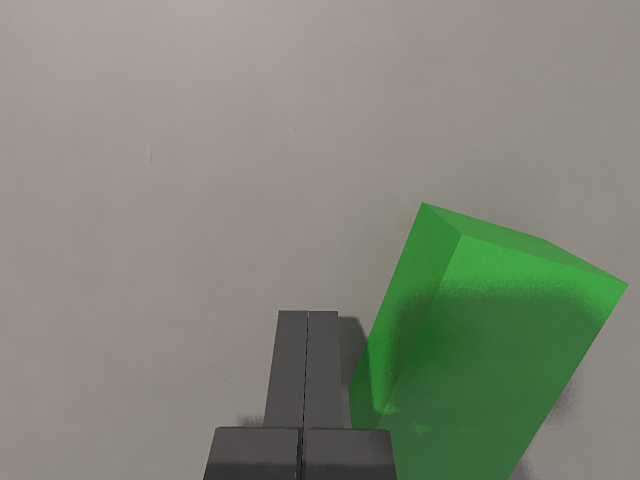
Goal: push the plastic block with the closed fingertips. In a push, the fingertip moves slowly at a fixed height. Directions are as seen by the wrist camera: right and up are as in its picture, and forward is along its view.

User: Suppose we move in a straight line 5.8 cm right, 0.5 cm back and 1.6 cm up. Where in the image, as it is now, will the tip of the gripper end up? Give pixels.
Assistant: (480, 273)

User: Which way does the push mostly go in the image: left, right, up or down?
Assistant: right

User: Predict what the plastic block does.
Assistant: It slides, and turns clockwise by about 35° (seen from above).
